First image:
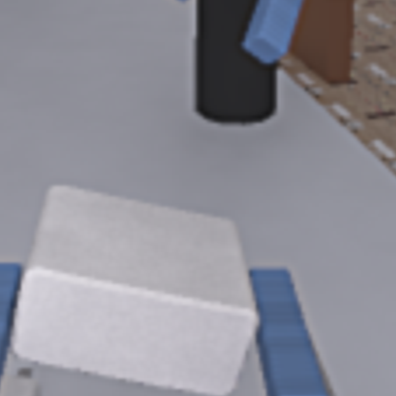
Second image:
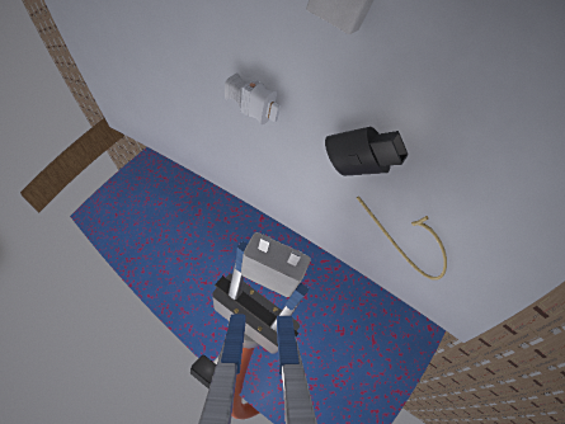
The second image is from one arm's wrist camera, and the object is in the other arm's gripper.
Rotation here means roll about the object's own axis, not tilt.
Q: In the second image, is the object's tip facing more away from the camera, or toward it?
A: toward

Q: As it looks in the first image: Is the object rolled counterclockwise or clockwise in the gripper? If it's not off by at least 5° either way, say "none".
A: clockwise
